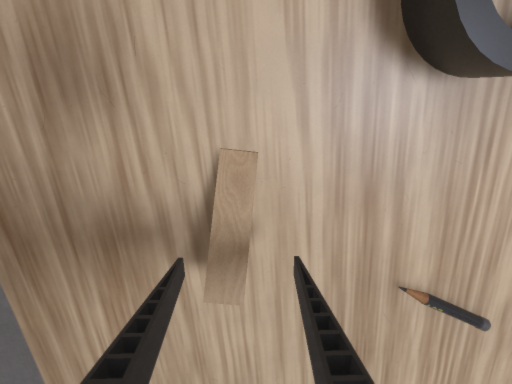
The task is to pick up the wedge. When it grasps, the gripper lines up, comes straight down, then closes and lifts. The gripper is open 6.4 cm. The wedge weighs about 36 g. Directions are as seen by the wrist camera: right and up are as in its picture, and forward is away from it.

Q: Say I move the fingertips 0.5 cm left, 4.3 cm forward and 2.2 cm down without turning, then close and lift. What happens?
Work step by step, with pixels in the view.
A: Open fingertips: (192, 281) and (279, 279)
Their height above the table: 1.9 cm
Way in: clear.
The fingers overlap it by 2.7 cm from their tips.
Width at the pads: 2.6 cm
Once gripped, the pads press on it head-on.
Weight: about 36 g
Center of mass: (230, 236), 3.1 cm horizontally from the middle of where it's gripped
The pads can hold that.
Answer: It's held firmly, and lifts cleanly.

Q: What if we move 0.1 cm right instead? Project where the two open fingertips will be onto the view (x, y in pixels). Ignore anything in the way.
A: (185, 266) and (295, 265)

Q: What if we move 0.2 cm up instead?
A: (184, 263) and (293, 261)
